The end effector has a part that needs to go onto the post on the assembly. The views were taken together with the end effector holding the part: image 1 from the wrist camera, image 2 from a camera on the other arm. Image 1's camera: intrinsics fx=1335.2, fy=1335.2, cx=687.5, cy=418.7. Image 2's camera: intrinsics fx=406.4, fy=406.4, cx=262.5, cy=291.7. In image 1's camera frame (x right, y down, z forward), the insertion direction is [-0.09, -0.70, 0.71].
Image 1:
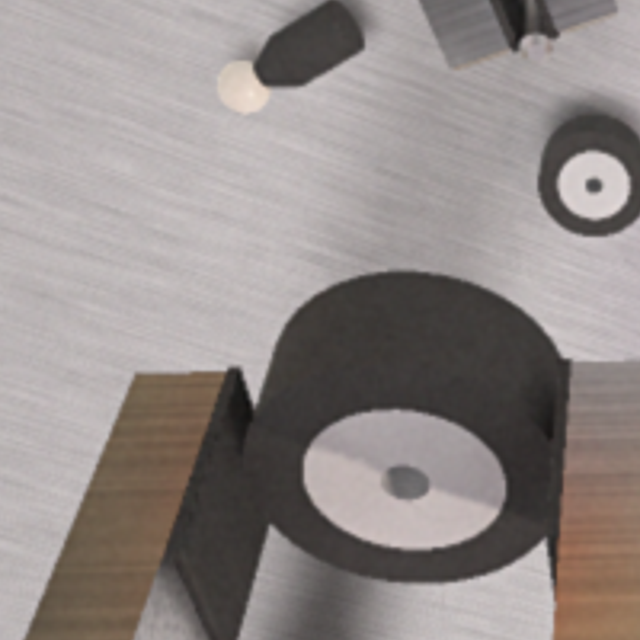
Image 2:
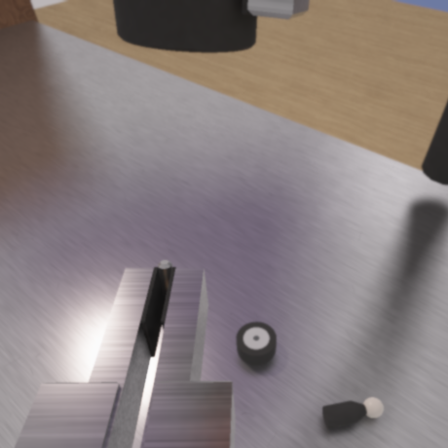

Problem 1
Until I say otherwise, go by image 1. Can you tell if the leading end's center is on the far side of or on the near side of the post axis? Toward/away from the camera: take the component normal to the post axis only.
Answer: far side
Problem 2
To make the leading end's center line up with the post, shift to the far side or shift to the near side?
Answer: near side
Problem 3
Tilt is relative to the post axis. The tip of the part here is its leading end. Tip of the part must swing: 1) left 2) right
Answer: 1
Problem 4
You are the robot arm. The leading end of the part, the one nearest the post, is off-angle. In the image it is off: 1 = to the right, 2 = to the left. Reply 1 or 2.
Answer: 1
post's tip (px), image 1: (536,52)
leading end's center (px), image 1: (424,383)
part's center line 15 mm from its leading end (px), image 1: (405,481)
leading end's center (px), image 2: (188,40)
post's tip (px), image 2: (164,262)
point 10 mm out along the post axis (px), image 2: (160,235)
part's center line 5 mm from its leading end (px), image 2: (187,15)
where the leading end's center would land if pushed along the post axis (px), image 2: (207,260)
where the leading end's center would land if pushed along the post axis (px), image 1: (447,89)
